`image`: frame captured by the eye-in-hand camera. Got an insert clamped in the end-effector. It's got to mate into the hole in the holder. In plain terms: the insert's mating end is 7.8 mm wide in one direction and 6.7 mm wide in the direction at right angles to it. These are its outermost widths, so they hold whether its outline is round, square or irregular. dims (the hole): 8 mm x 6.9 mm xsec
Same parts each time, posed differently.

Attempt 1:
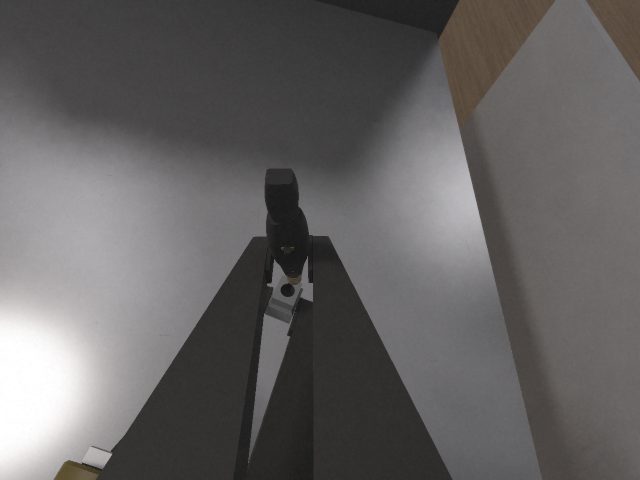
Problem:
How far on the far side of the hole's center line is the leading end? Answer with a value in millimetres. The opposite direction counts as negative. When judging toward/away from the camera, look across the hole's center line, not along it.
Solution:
0.4
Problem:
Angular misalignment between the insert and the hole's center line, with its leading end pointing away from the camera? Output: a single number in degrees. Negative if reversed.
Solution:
7
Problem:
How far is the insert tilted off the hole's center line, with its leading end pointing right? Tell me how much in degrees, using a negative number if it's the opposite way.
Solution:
10
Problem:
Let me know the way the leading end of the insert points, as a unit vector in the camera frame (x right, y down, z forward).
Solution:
[0.00, 0.46, 0.89]

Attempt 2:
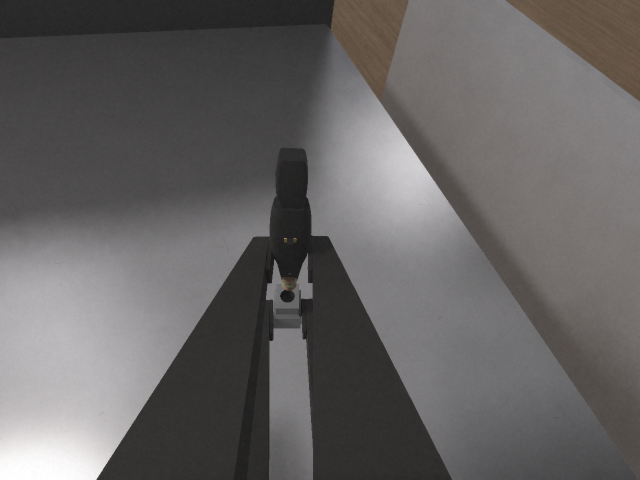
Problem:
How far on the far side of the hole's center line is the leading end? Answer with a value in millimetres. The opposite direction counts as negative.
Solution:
-1.5
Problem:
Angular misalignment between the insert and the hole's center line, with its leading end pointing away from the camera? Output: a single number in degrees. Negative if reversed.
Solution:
0
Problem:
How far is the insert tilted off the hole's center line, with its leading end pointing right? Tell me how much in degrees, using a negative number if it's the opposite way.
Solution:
0
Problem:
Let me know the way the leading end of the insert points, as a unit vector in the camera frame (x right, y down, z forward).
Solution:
[-0.07, 0.58, 0.81]

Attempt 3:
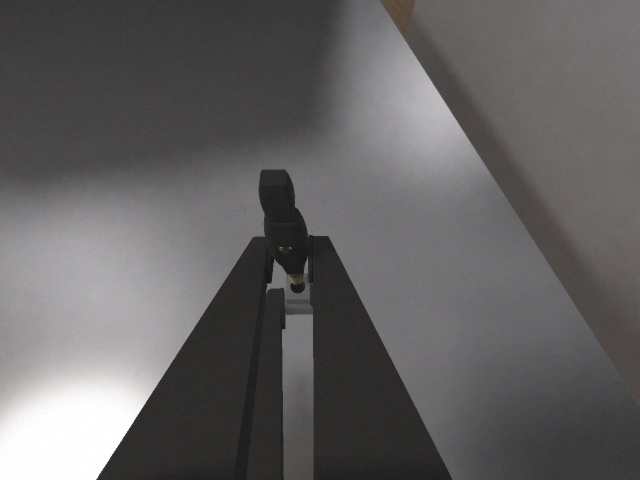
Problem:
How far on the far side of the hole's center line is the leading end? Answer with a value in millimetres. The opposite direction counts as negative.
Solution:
1.5
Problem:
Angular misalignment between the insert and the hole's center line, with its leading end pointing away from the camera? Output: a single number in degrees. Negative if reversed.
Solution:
-1
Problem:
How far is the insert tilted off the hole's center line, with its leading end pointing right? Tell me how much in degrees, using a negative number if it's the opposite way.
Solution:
2
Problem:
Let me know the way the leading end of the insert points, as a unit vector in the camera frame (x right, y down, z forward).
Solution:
[0.04, 0.46, 0.89]

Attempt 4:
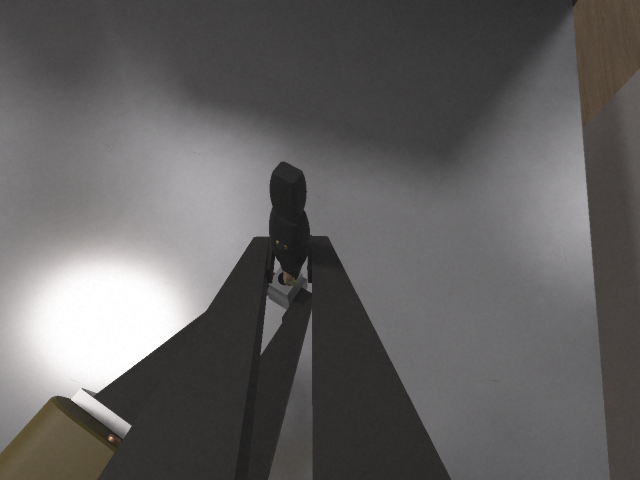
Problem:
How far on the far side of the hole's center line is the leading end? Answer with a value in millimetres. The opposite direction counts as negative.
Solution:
-4.2
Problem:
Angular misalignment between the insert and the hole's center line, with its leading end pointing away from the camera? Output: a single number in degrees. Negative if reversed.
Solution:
-1
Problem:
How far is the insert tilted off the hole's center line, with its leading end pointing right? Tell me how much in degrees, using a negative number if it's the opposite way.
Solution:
-3
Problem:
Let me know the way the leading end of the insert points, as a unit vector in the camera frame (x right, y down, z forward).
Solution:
[-0.05, 0.49, 0.87]

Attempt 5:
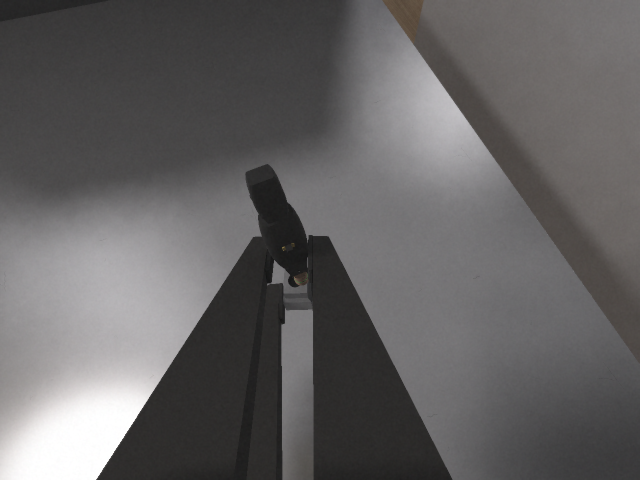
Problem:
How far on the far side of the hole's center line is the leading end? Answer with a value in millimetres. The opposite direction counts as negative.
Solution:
-3.0
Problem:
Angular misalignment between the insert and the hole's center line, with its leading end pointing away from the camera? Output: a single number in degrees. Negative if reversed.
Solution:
-1
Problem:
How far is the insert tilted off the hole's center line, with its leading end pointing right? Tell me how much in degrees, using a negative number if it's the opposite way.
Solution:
3
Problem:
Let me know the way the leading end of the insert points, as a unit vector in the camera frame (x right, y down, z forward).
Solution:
[0.12, 0.47, 0.87]

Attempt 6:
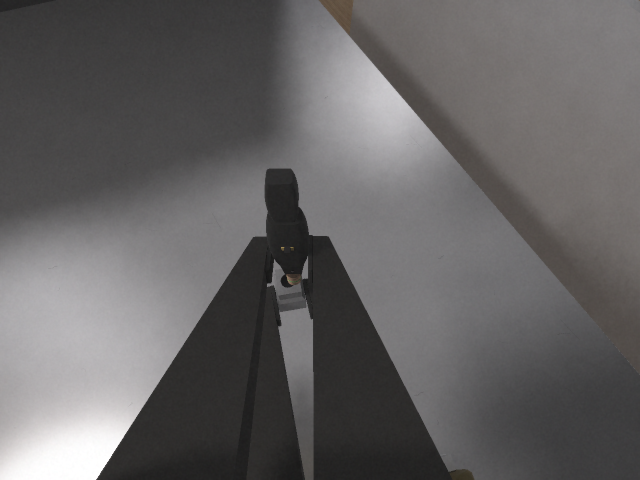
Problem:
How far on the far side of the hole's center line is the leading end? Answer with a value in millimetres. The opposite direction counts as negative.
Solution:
-1.7
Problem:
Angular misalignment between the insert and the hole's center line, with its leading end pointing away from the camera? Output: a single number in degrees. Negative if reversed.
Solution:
0
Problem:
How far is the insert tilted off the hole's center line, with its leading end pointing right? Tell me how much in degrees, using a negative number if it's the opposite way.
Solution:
0
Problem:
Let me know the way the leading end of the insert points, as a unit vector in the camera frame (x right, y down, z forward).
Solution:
[0.00, 0.46, 0.89]
